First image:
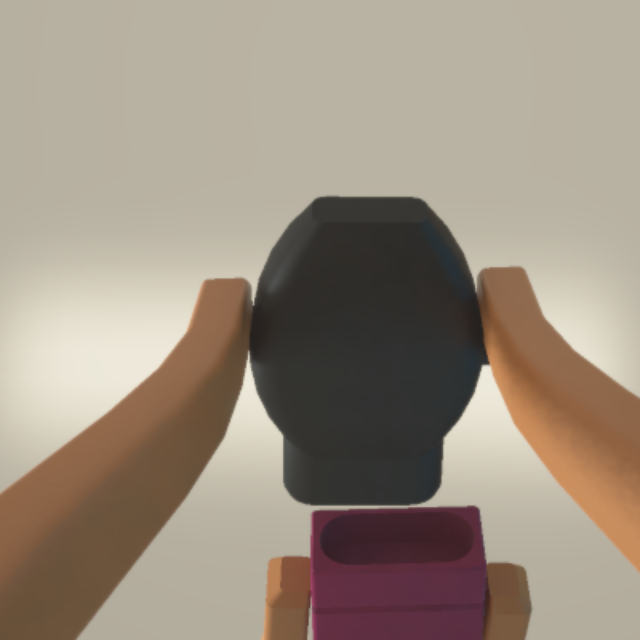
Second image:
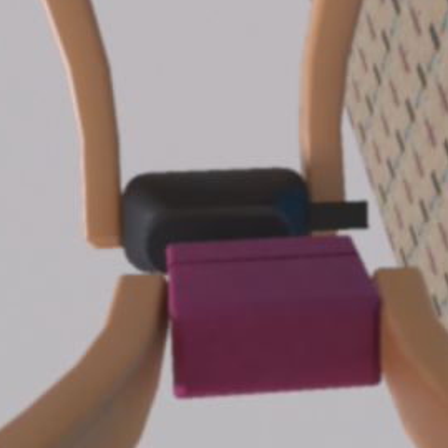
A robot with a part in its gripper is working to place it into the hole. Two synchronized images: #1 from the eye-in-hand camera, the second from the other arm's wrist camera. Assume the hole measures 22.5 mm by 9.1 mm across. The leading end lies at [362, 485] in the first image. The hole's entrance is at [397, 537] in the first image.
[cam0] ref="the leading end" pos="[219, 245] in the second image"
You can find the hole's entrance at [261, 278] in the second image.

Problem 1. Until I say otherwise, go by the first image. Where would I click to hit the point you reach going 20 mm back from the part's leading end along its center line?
[365, 363]
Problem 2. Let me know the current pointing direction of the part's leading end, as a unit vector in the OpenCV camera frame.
[-0.03, 0.94, 0.35]
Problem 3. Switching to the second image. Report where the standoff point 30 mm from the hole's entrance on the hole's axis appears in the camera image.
[244, 211]
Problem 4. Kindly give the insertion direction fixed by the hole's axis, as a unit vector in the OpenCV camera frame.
[0.12, 0.18, -0.98]
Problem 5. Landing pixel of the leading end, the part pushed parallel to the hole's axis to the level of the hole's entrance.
[224, 274]
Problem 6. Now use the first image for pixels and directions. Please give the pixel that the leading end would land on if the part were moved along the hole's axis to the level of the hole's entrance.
[363, 543]
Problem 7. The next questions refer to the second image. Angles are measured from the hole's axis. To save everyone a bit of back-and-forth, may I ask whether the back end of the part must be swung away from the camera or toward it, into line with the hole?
Toward
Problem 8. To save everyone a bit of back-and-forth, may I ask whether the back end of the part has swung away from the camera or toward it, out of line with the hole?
Away
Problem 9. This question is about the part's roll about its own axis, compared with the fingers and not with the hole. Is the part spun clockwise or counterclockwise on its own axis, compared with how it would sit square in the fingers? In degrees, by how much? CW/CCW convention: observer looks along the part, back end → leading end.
0°
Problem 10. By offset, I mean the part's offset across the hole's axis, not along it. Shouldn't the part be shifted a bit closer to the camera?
No
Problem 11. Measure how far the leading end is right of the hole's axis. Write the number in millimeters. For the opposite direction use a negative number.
-4.8
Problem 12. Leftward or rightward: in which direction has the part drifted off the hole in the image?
Leftward
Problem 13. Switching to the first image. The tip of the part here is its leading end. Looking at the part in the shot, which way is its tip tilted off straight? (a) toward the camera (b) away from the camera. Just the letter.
a
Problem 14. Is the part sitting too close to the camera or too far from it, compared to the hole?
Too close
